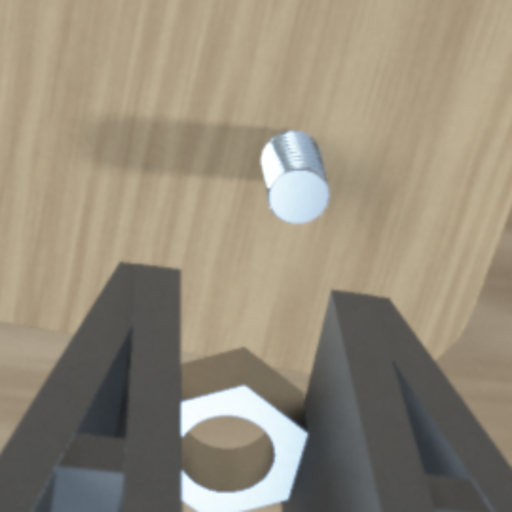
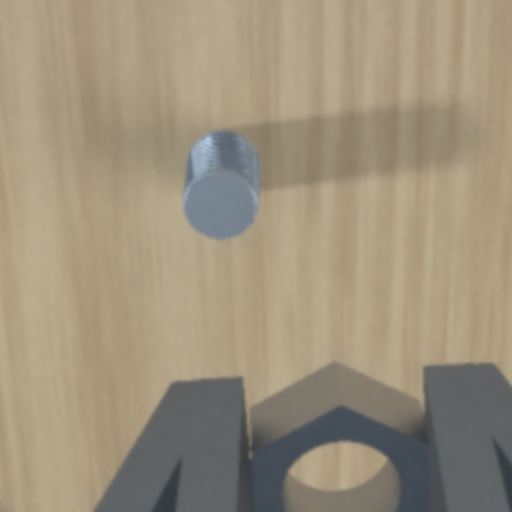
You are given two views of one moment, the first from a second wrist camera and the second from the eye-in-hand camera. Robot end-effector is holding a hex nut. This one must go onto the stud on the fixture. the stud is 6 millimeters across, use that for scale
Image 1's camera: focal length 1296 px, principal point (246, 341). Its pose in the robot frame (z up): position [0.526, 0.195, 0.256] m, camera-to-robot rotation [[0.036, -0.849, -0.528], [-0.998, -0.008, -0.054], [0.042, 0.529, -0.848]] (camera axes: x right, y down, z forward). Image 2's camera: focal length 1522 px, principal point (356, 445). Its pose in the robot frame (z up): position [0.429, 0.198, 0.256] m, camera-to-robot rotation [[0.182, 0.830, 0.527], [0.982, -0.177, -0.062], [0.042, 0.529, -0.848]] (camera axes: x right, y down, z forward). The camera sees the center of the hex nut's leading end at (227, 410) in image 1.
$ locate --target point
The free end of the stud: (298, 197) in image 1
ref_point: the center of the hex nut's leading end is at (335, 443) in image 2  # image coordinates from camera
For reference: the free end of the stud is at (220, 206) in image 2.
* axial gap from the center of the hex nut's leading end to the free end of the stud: 3.6 cm
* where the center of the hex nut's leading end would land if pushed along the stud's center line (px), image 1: (215, 188)
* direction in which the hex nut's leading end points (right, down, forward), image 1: [0.00, -0.52, 0.85]
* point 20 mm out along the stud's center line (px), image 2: (210, 326)
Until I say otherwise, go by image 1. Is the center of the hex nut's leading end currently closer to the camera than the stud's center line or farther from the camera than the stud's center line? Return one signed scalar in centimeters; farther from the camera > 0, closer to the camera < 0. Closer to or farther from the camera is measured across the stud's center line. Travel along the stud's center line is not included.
-0.2
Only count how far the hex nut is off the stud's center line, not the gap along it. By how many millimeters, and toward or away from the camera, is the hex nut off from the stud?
2 mm toward the camera.
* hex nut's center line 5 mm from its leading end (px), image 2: (341, 491)
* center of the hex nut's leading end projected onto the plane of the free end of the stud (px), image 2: (321, 197)
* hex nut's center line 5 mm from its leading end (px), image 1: (226, 453)
